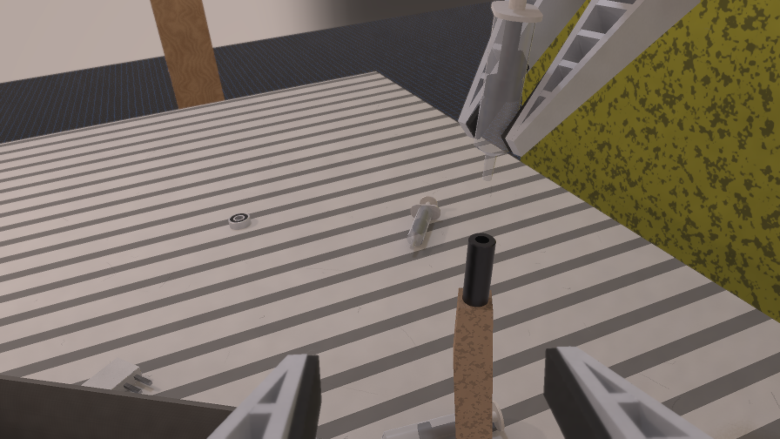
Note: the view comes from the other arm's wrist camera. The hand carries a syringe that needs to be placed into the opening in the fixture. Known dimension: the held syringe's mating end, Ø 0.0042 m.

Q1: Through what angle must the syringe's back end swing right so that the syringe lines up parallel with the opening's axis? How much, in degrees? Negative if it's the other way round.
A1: -3
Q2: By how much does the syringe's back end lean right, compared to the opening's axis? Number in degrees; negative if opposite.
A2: +3
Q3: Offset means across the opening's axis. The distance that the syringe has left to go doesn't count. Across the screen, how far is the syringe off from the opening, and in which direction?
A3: 0.8 mm to the left
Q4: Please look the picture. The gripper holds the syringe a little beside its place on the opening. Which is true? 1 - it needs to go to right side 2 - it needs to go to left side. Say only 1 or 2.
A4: 1
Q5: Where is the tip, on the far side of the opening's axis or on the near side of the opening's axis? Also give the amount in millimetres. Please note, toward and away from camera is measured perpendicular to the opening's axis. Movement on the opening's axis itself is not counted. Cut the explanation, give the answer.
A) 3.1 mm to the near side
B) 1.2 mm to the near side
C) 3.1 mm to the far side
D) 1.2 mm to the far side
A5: C
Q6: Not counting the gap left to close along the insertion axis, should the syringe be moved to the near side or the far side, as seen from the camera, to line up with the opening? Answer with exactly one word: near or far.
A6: near
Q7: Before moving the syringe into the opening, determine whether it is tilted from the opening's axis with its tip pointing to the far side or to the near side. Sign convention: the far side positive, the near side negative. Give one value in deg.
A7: -1
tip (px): [486, 179]
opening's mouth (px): [482, 239]
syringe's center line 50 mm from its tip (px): [511, 40]
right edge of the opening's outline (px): [489, 240]
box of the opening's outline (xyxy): [475, 235, 489, 243]
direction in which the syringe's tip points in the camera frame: [-0.07, 0.86, 0.50]
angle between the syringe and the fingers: 48°
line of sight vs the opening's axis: 59°
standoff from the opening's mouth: 24.0 mm
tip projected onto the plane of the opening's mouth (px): [480, 235]
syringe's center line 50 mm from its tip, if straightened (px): [502, 39]
